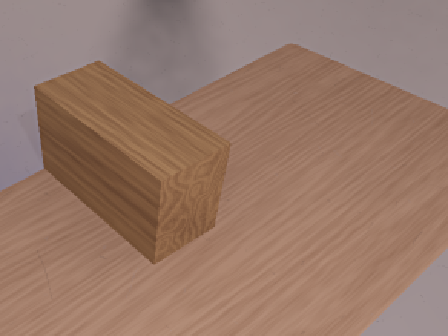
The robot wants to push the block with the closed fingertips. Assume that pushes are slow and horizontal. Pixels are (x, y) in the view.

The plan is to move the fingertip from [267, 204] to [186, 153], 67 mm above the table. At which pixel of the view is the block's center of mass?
[125, 157]

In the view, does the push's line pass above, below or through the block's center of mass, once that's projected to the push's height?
Through it

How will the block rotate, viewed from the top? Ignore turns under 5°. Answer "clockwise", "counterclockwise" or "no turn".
no turn
